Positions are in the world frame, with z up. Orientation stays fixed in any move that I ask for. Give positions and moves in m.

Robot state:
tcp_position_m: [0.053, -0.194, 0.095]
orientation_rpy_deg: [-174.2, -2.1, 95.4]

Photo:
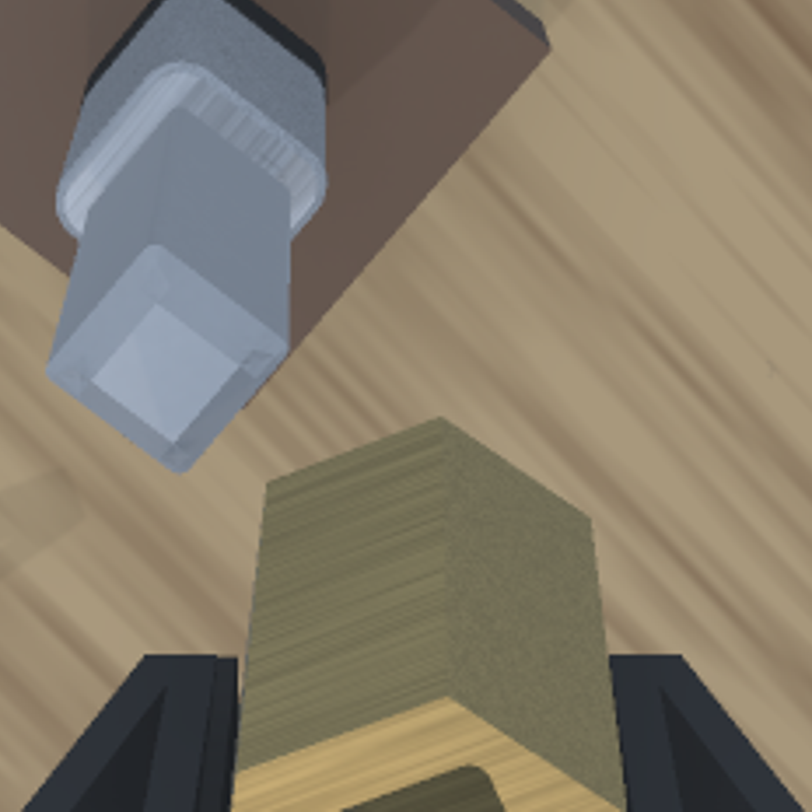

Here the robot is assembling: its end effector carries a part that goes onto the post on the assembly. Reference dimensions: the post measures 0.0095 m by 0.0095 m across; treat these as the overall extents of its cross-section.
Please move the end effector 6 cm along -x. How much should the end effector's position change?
[-0.060, 0.000, 0.000]
